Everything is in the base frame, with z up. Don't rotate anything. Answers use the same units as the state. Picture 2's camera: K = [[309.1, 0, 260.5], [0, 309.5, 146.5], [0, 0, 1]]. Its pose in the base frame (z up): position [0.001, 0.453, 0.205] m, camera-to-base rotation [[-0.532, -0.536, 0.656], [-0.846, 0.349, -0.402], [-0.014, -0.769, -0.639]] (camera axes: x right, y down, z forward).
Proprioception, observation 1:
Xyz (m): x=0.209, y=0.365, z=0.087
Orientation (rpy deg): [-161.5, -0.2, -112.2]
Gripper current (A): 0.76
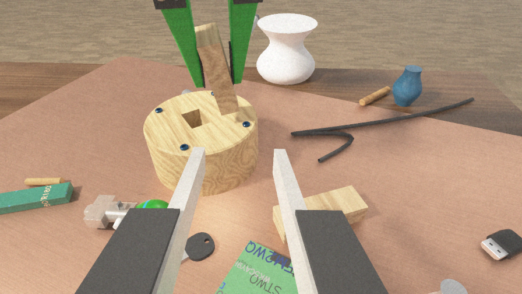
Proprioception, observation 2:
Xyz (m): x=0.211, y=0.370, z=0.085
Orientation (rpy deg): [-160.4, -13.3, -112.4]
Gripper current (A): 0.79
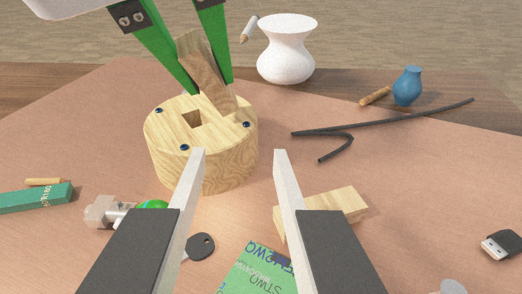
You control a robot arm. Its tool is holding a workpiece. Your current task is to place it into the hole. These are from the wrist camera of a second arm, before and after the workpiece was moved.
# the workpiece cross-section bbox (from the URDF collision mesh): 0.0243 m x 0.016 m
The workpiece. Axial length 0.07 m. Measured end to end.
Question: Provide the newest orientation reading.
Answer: [-160.4, -13.3, -112.4]
